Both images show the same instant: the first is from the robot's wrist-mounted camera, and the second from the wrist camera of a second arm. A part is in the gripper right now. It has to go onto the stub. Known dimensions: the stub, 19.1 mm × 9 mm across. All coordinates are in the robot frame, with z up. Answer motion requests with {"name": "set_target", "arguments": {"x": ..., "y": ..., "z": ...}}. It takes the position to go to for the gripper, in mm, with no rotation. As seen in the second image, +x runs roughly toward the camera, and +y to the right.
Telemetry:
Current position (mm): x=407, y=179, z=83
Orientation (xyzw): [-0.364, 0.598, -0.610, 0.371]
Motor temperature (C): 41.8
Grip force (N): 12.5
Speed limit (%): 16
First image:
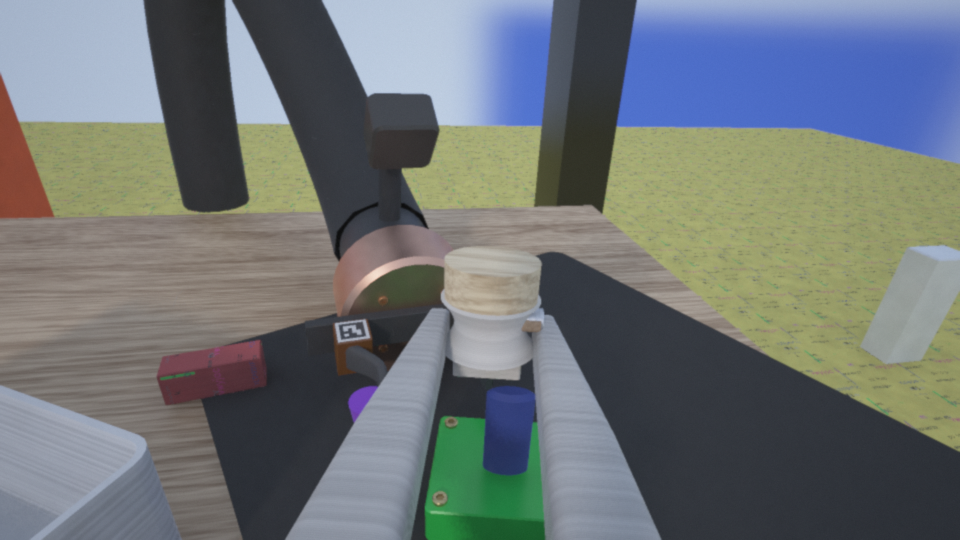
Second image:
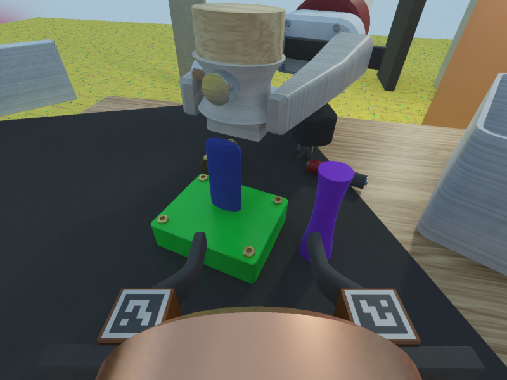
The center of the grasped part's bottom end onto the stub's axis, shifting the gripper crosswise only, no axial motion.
{"name": "set_target", "arguments": {"x": 401, "y": 171, "z": 83}}
